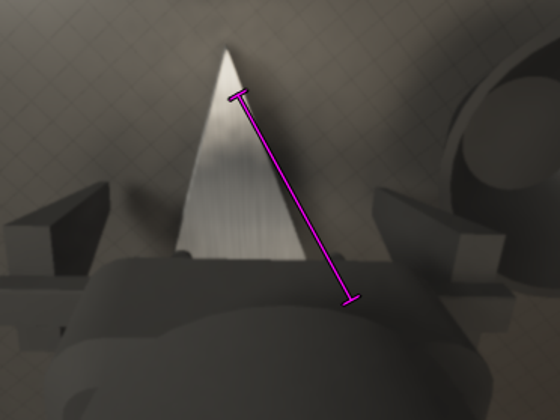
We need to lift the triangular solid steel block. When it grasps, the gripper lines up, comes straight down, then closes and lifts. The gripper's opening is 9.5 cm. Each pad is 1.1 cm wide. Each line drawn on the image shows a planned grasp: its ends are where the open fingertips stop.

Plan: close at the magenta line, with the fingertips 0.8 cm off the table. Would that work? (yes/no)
no
